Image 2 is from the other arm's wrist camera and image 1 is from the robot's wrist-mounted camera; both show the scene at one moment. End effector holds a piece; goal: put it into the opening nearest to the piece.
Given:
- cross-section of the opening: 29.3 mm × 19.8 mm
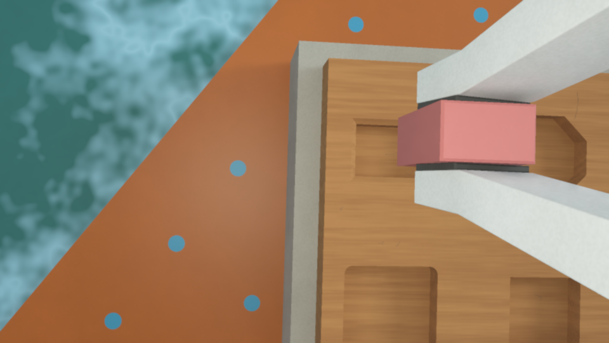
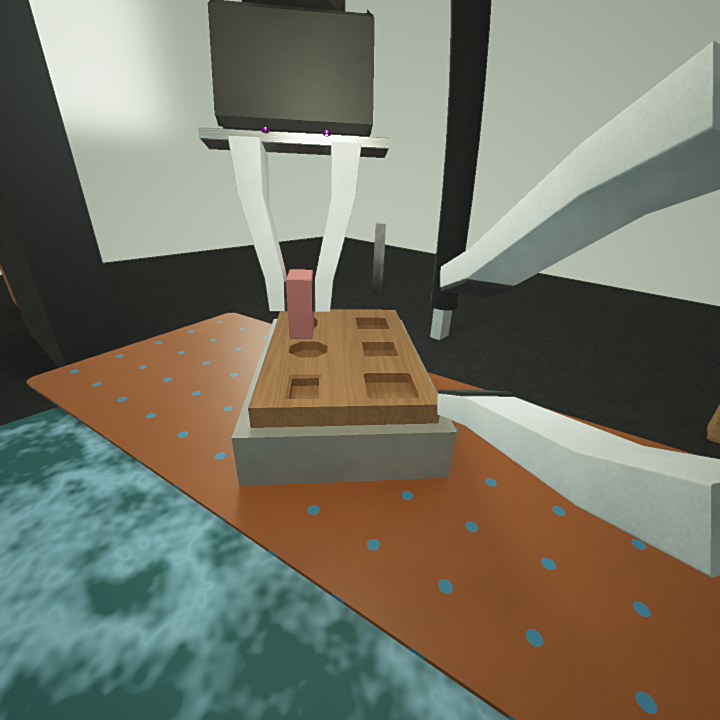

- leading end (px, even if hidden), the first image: [435, 143]
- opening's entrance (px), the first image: [394, 151]
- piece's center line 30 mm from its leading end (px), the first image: [475, 135]
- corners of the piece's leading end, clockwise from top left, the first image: [399, 120], [471, 123], [470, 166], [398, 163]
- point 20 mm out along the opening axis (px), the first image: [410, 147]
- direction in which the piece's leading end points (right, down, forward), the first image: [-0.12, 0.02, 0.99]
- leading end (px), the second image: [302, 332]
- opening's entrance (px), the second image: [304, 386]
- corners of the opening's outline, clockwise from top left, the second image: [292, 376], [319, 375], [318, 397], [288, 397]
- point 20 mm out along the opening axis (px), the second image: [303, 360]
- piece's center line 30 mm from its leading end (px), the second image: [300, 287]
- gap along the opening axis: 40.4 mm
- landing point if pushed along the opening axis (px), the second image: [304, 384]
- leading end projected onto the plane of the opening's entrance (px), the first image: [398, 151]

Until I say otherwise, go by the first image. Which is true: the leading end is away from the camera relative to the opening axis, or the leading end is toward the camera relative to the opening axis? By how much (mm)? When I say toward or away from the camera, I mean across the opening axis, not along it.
away, 1.6 mm

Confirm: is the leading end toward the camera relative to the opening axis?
no

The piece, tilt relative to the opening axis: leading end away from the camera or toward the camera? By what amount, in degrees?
0°

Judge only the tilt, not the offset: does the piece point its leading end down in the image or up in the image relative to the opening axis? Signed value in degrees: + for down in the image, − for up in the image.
0
